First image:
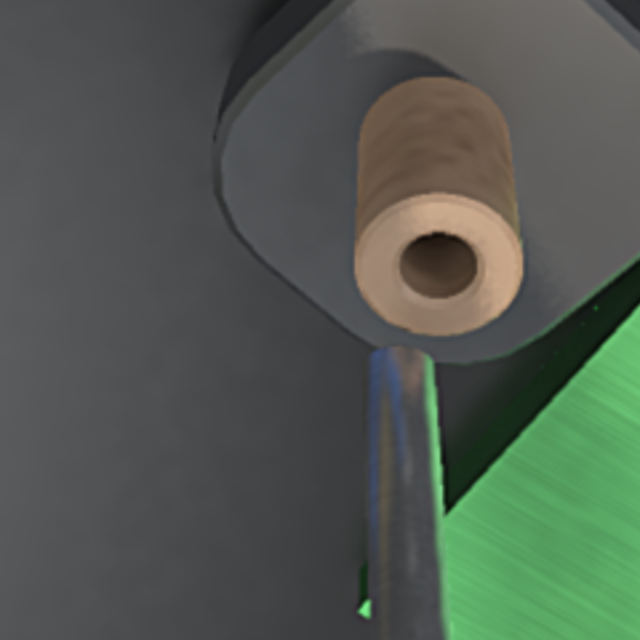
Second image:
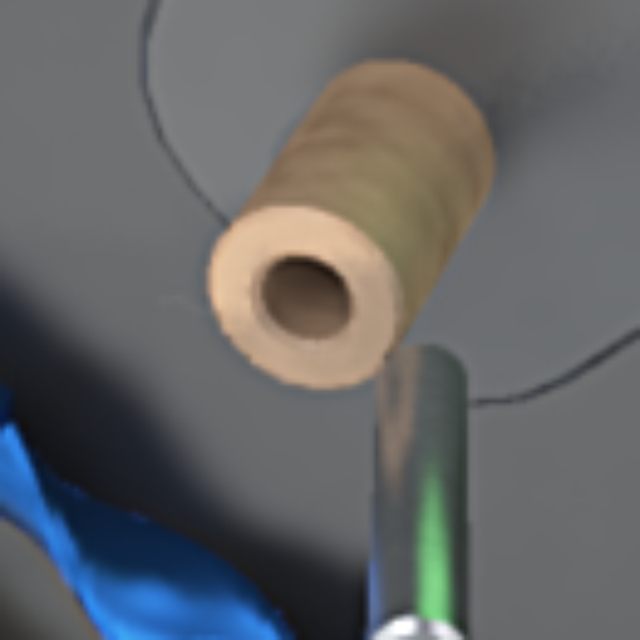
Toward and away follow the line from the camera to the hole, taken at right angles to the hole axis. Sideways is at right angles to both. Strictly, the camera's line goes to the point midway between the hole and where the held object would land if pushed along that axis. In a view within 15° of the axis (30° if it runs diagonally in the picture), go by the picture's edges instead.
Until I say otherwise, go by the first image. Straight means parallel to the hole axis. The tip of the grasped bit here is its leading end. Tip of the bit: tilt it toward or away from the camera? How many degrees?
Away, 17°

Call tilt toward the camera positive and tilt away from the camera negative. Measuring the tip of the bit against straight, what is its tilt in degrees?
+17°

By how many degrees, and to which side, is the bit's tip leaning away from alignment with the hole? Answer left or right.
2 degrees, left

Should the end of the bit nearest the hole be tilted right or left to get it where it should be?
right

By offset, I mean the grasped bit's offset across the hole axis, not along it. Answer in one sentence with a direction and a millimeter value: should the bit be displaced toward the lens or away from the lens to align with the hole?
It should be displaced 6.5 mm toward the lens.

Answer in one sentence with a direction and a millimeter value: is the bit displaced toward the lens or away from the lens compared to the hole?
It is displaced 6.5 mm away from the lens.

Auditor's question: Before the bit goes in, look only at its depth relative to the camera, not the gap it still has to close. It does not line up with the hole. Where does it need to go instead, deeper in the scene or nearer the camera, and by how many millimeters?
Nearer the camera, 6.5 mm

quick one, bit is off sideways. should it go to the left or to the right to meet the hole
to the right

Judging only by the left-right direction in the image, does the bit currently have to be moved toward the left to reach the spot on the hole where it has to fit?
No
